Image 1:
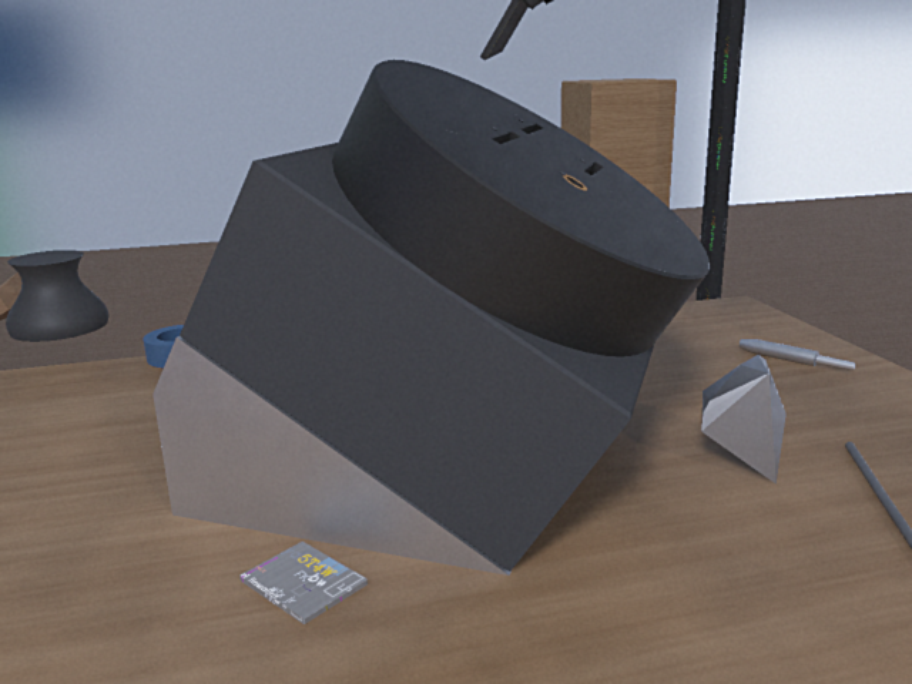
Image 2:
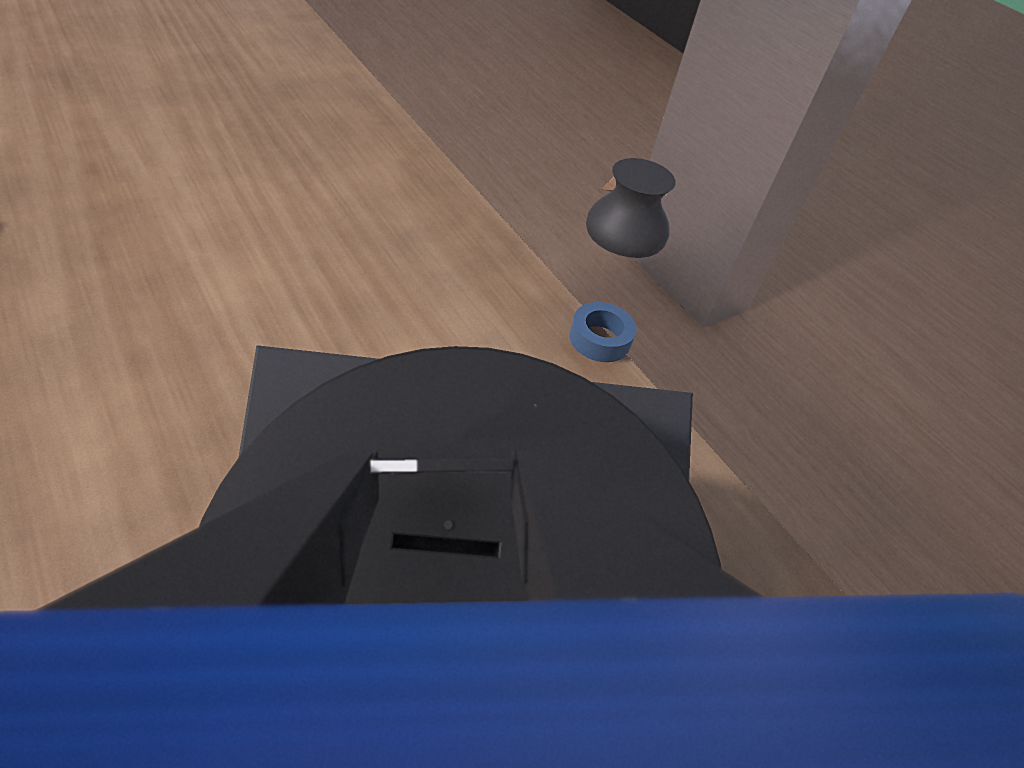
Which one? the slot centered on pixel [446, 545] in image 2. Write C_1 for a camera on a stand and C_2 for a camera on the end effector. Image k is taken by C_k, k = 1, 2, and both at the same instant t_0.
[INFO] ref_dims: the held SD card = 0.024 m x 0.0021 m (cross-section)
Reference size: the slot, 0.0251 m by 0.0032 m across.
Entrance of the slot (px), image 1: (505, 137)
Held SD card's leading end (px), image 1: (491, 54)
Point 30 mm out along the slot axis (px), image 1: (553, 53)
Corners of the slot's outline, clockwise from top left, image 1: (491, 138), (511, 131), (519, 136), (499, 143)
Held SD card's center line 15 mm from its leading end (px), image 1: (516, 11)
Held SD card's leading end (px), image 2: (449, 467)
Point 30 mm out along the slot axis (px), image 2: (448, 554)
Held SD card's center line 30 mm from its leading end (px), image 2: (442, 465)
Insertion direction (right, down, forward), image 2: [-0.11, 0.17, 0.98]
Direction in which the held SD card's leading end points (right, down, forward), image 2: [-0.05, 0.13, 0.99]
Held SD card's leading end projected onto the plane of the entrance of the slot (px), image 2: (448, 472)
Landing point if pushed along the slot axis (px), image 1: (461, 109)

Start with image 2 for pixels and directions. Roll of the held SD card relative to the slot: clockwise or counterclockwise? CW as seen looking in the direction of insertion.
Counterclockwise

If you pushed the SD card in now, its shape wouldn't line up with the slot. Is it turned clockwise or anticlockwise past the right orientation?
It's turned anticlockwise past it.

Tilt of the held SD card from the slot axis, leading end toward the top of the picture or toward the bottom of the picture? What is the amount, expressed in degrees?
Up, 2.4°

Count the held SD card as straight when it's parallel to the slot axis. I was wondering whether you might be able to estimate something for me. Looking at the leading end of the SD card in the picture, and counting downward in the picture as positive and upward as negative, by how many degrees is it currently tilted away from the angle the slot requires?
-2.4°

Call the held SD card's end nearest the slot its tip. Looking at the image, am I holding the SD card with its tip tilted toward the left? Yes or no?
No

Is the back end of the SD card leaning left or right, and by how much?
Left, 3.5°

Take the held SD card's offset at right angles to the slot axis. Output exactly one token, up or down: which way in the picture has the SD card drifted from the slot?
up

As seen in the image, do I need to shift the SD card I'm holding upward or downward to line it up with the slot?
downward
